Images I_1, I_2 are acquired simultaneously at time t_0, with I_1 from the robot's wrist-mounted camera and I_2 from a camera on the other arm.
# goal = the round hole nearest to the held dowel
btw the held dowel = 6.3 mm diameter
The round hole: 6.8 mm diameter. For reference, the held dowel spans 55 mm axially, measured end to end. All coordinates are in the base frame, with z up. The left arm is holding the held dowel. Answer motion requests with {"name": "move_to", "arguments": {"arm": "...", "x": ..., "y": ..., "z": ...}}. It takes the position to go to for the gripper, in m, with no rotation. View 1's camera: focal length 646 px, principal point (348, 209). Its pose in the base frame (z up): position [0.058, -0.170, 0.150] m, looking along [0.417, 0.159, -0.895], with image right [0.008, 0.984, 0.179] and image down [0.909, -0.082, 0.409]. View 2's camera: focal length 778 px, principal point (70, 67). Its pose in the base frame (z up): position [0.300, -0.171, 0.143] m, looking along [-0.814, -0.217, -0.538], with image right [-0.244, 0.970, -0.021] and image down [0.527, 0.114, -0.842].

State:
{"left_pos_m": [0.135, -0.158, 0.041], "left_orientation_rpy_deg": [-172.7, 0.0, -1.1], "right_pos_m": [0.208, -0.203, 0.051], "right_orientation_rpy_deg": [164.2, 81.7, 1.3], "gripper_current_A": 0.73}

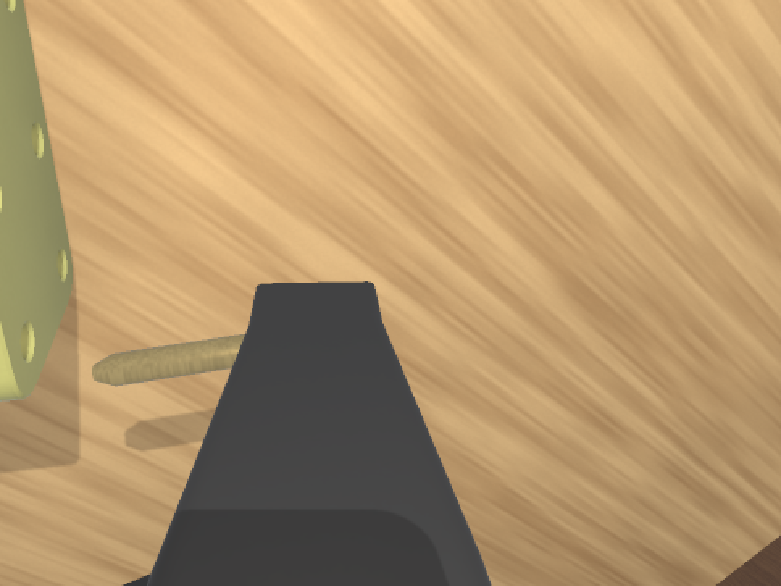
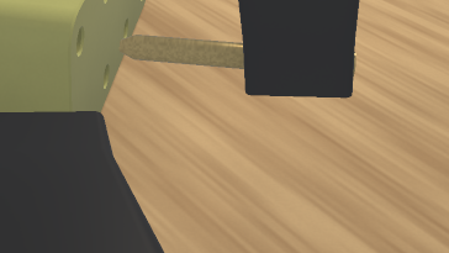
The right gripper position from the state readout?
[0.208, -0.203, 0.051]
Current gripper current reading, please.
0.73 A
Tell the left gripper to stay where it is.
{"name": "move_to", "arguments": {"arm": "left", "x": 0.135, "y": -0.158, "z": 0.041}}
